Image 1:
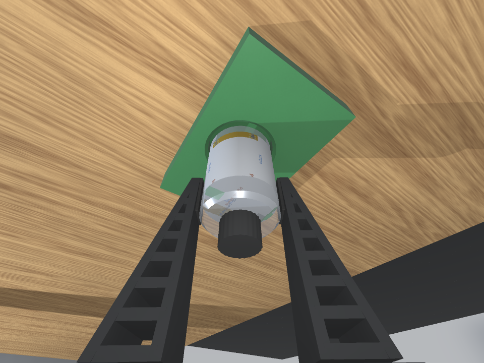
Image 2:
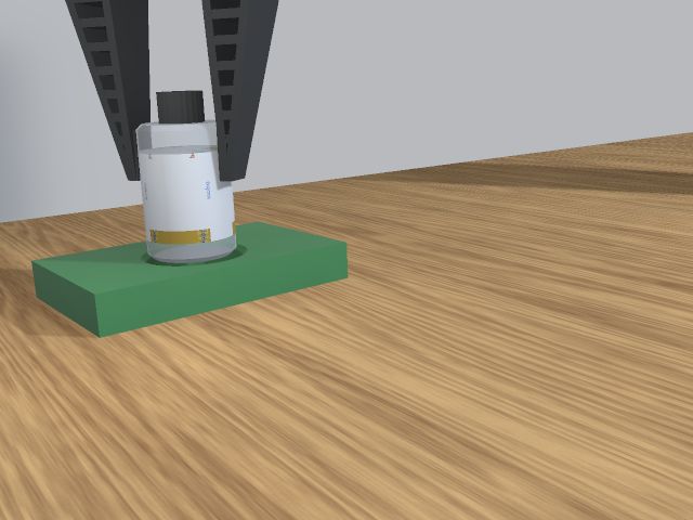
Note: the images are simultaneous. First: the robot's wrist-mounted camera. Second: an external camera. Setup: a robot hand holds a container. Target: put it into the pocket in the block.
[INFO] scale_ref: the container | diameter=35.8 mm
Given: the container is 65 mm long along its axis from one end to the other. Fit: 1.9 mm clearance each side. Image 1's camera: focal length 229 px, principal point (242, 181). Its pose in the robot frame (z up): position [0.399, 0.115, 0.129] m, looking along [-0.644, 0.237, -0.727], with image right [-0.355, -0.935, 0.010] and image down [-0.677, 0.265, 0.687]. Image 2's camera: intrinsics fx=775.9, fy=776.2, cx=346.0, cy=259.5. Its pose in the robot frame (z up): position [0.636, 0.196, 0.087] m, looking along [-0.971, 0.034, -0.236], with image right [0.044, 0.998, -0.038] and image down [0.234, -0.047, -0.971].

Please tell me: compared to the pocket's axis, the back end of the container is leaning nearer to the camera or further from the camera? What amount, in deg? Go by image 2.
0 degrees

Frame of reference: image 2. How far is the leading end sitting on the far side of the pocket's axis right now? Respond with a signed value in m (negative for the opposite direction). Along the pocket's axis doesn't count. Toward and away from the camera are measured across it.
-0.0015

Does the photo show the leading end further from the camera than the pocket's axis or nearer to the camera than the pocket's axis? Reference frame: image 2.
nearer

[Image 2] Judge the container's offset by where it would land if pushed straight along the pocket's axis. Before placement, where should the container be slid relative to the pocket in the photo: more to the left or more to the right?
It should be slid more to the right.

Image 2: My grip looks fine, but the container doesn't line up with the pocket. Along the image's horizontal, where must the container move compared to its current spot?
To the right of it.
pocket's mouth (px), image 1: (240, 152)
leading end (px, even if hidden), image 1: (240, 150)
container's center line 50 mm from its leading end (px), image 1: (240, 216)
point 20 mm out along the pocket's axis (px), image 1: (240, 174)
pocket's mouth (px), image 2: (194, 253)
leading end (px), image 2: (192, 253)
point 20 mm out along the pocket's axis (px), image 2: (190, 205)
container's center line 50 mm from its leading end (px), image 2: (182, 130)
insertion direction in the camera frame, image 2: [0.04, 0.97, 0.24]
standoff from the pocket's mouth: 0.0002 m
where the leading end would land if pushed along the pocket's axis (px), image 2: (192, 254)
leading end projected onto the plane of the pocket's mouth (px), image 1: (240, 150)
